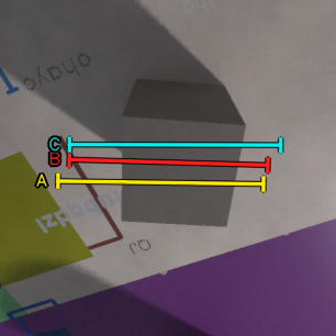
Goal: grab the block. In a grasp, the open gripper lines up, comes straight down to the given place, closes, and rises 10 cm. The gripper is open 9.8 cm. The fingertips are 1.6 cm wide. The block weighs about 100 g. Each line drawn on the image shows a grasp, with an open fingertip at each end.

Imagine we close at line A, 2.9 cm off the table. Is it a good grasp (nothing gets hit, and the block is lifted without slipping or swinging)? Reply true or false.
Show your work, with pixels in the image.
Open fingertips: [58, 181] and [263, 184]
Way in: clear.
The fingers overlap it by 2.6 cm from their tips.
Width at the pads: 4.4 cm
Once gripped, the pads press on it head-on.
Weight: about 100 g
Center of mass: [177, 146], 2.0 cm horizontally from the middle of where it's gripped
The pads can hold that.
Answer: true
